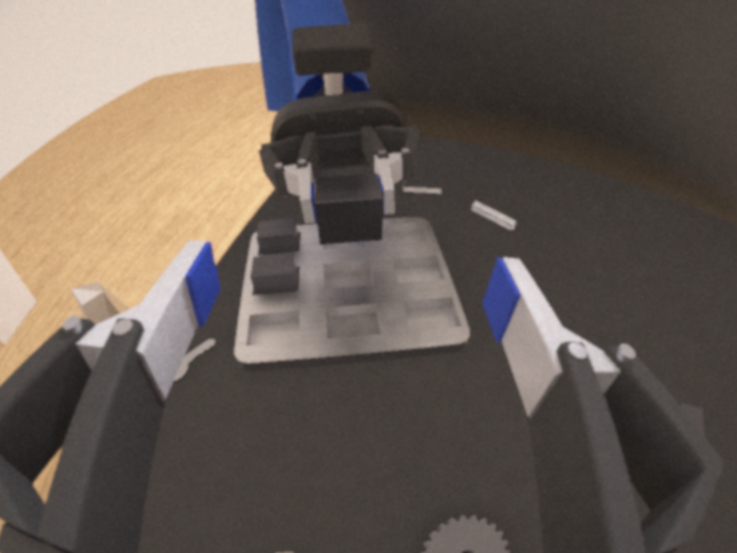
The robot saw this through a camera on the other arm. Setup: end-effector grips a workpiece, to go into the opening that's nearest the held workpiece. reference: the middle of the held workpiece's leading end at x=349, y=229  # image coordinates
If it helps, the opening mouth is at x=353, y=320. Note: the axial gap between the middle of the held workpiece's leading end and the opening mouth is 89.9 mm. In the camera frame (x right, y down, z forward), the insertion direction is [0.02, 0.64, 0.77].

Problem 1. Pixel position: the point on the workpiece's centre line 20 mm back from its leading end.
x=348, y=202
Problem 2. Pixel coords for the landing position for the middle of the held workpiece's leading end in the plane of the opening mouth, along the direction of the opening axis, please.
x=353, y=322
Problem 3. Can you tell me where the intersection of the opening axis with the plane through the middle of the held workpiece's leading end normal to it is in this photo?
x=348, y=227
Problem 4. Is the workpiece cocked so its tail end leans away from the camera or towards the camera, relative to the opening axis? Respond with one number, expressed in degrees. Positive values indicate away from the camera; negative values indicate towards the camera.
-3
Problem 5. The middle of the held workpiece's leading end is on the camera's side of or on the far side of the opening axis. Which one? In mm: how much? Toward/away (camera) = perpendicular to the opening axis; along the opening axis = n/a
1.8 mm to the camera's side
